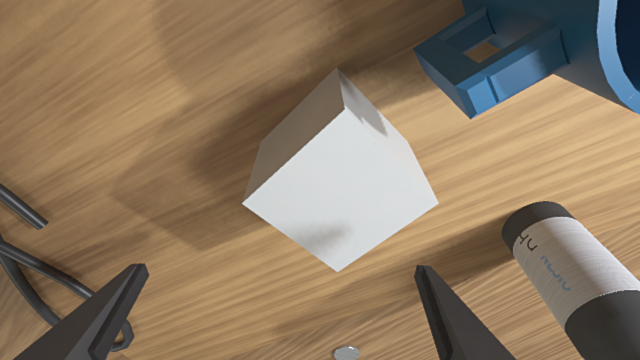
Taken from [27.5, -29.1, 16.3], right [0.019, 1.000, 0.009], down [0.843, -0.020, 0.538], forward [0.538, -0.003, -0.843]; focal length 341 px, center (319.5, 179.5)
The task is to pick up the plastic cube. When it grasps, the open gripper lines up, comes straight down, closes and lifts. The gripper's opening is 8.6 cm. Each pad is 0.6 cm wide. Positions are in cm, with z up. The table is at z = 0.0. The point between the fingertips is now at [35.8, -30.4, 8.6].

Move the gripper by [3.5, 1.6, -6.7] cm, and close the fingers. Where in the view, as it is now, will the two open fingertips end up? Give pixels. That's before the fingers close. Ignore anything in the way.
[248, 219] and [406, 220]

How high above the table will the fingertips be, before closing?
1.9 cm

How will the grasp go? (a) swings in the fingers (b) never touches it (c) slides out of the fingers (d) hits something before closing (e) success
c

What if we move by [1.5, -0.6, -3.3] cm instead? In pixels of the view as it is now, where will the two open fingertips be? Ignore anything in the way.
[176, 234] and [377, 235]
